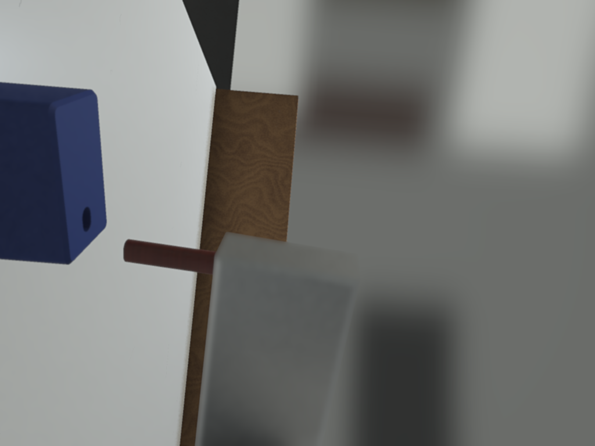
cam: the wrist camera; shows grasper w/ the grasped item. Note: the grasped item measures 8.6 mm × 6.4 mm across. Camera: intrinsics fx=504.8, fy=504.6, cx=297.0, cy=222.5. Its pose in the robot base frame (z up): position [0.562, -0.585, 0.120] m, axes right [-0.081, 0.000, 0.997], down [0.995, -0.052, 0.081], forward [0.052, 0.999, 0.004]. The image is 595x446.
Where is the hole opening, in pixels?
[86, 219]

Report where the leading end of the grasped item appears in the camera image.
[126, 250]

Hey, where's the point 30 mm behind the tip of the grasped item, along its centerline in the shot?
[208, 262]

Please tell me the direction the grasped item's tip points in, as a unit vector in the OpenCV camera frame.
[-0.99, -0.14, 0.01]

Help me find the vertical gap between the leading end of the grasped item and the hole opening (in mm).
14 mm

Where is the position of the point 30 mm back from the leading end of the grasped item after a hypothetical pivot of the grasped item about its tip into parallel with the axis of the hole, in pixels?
[209, 256]

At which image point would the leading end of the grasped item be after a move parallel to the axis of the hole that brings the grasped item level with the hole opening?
[87, 247]

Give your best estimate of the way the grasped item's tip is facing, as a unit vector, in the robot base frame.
[-0.06, 0.01, -1.00]

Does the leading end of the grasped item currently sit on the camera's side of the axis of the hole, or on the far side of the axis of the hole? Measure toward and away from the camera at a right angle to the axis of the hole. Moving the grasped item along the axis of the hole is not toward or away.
far side

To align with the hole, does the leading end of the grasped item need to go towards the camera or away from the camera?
towards

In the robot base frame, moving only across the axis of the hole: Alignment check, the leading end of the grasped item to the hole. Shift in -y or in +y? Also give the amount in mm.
-y, 2 mm

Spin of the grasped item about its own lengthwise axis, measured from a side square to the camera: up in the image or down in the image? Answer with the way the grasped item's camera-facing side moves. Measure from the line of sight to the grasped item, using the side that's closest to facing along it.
down

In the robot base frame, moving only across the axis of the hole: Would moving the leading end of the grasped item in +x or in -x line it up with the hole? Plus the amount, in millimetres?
-x, 10 mm

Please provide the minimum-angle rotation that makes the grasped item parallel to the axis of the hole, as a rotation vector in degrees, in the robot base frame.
[-1, -4, 0]

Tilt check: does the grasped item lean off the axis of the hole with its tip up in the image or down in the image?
up

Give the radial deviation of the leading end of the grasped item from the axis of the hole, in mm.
10 mm
